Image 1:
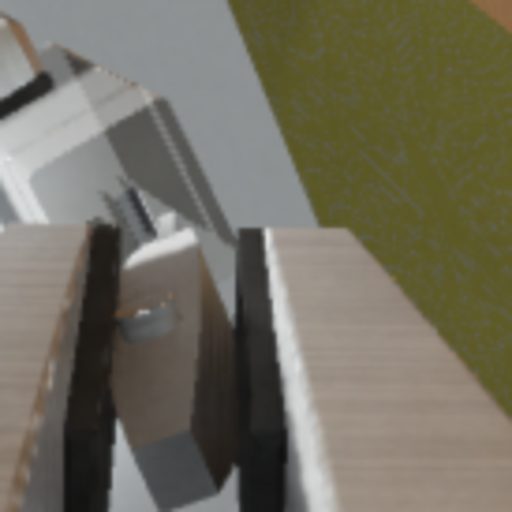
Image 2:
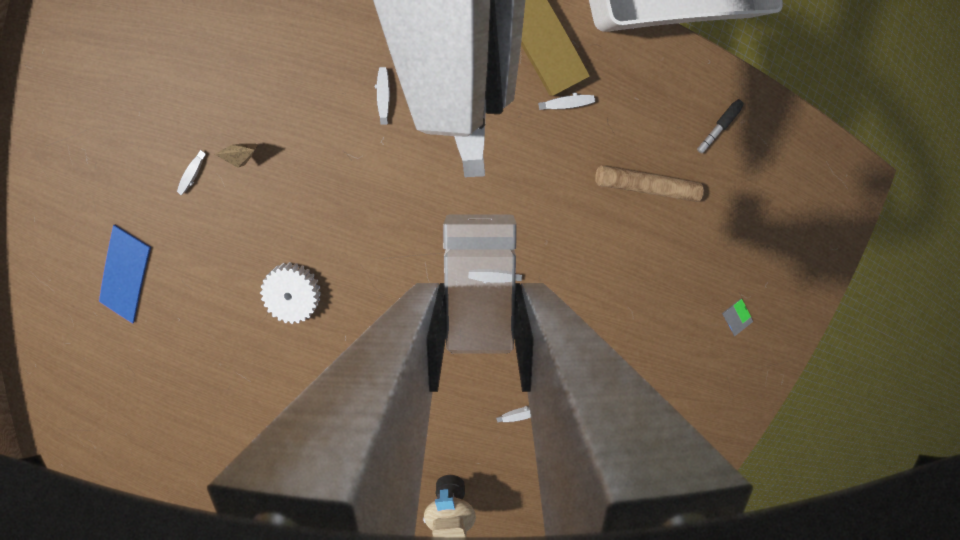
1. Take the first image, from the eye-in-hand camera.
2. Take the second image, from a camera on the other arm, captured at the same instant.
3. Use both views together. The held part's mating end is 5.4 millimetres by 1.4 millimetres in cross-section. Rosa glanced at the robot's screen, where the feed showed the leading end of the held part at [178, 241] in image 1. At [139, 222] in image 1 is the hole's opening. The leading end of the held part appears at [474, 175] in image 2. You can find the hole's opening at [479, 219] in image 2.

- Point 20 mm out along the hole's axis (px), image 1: [219, 280]
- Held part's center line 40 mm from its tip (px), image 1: [175, 447]
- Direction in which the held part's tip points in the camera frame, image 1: [-0.01, -0.31, 0.95]
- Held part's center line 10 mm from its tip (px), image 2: [471, 140]
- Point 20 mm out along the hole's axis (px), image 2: [479, 144]
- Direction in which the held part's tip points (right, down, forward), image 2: [0.09, 0.80, 0.59]
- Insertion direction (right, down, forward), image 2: [0.00, 0.96, 0.28]
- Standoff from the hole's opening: 11.7 mm
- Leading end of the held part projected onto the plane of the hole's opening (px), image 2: [474, 219]
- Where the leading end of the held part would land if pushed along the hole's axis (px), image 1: [134, 209]
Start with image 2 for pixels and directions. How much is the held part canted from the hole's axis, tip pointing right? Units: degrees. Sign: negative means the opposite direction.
5.1
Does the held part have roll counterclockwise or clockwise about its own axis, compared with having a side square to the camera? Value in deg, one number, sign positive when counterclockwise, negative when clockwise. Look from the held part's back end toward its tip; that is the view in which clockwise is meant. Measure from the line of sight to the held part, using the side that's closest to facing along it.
-5.7
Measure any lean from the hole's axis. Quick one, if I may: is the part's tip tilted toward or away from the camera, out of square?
Away
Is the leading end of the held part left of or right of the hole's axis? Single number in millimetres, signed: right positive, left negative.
-1.4
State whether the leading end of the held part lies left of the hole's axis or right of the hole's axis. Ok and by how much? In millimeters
Left, 1.4 mm
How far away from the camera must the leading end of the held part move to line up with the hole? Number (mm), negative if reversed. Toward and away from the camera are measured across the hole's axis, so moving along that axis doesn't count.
-0.1
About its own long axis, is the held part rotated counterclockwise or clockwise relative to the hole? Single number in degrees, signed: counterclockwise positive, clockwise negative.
-3.5
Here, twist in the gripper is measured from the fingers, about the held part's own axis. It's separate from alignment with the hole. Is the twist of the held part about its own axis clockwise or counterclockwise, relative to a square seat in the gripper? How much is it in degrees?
Counterclockwise, 23.0°
